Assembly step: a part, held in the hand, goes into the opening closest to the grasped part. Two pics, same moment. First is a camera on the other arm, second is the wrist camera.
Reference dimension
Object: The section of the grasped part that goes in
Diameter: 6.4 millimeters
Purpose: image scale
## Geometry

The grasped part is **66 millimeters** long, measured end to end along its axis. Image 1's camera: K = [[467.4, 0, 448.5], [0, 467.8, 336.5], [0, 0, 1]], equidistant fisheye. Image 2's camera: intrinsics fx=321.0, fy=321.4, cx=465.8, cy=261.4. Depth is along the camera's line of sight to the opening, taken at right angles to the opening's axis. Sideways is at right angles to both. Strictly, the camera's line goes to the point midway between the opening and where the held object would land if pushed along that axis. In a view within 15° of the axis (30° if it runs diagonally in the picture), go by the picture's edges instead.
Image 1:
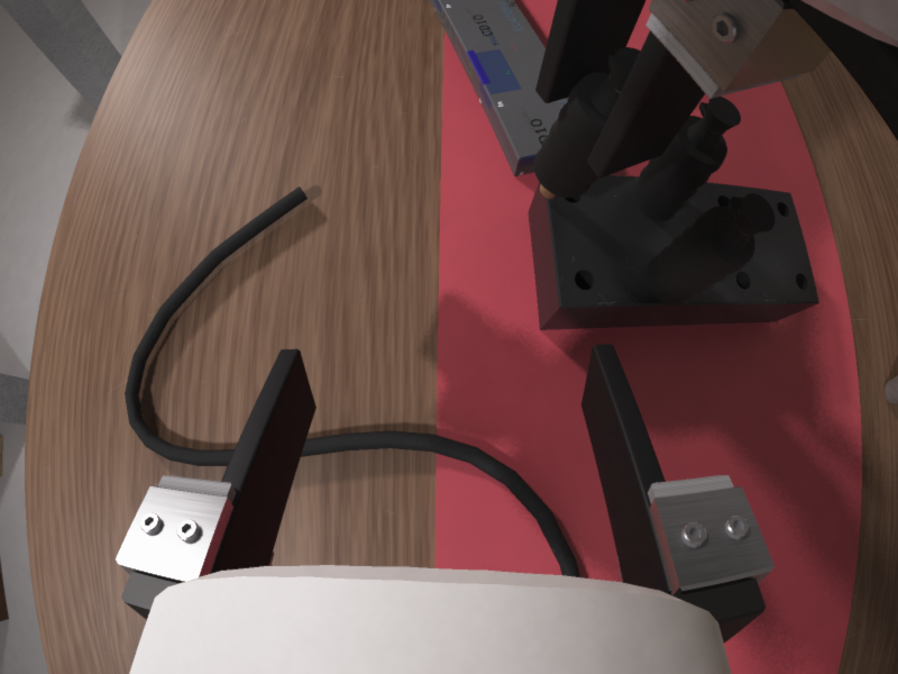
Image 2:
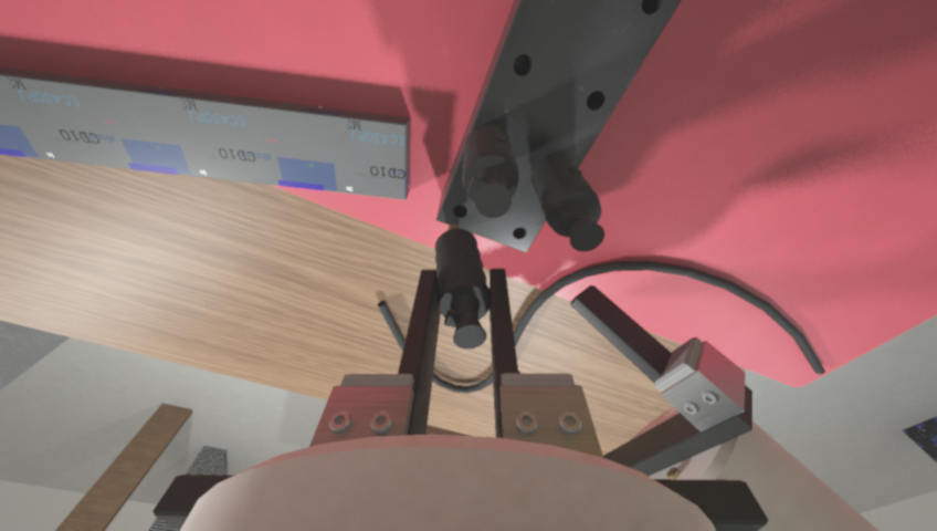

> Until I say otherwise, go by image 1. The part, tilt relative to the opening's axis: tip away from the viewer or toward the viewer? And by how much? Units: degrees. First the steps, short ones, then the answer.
If it were straight, the part would be seen about 33° from end-on
It's seen about 29° from end-on
Its tail end leans 33 - 29 = 4° toward the viewer, so its tip points away from the viewer
=> 4° away
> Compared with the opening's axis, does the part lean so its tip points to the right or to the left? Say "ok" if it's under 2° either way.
left
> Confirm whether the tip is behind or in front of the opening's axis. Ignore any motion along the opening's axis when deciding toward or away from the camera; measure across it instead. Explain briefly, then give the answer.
Image 1: tip at [549, 190], opening at [572, 194]
Image 2: tip at [453, 229], opening at [460, 211]
Let g be the gap along the axis, d the offset away from image 1's camera, and s the offset to the right in image 1
s ≈ -7.4 mm
In image 1 it looks -2.3 mm out along the axis: 0.55 g + 0.83 d + 0.04 s = -2.3
In image 2 it looks 8.6 mm out along the axis: 0.45 g - 0.64 d - 0.63 s = 8.6
Solving: g = 2.7 mm, d = -4.2 mm
=> in front
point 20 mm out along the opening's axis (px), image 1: [588, 161]
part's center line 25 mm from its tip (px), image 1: [574, 154]
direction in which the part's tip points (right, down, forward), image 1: [-0.08, 0.11, 0.99]
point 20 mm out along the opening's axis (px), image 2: [458, 234]
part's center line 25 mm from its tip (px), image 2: [458, 260]
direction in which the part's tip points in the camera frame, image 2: [-0.10, -0.56, 0.82]
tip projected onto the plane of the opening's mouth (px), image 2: [454, 226]
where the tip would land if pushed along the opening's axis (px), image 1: [547, 194]
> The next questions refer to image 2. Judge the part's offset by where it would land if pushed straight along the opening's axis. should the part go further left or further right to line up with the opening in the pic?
further right
